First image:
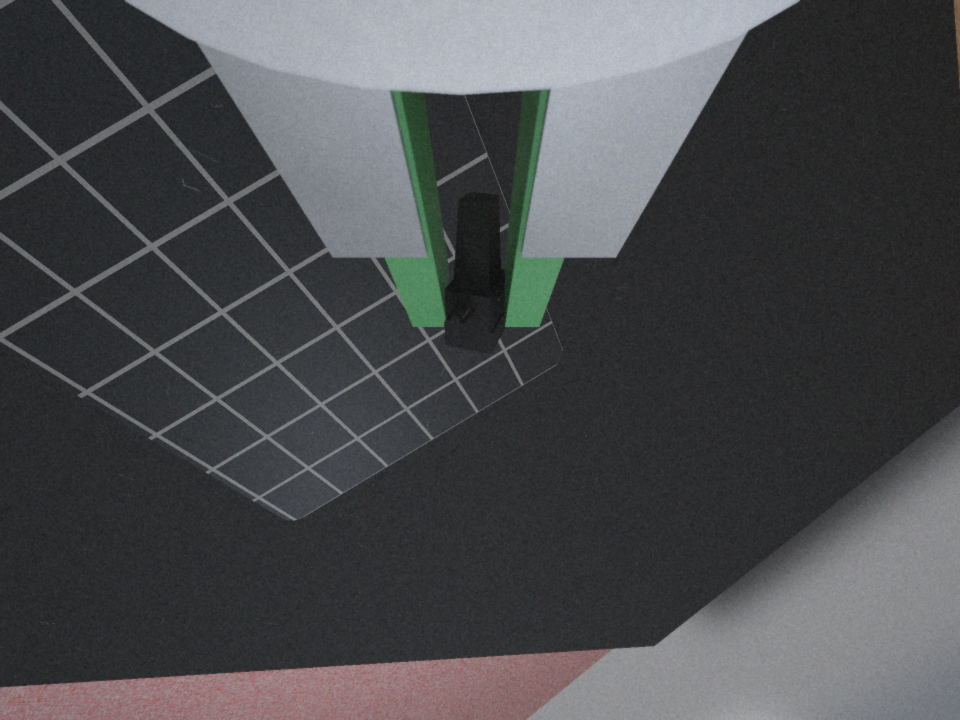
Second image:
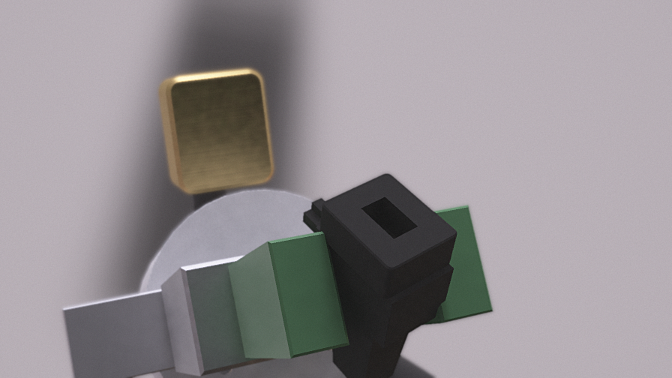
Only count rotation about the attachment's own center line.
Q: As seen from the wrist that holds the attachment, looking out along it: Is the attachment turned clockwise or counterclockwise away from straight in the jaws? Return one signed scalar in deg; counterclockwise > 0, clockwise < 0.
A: -17.9
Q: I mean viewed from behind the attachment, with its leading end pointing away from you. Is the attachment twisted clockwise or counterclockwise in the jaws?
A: clockwise
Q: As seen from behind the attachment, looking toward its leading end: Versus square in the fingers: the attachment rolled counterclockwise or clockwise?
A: clockwise
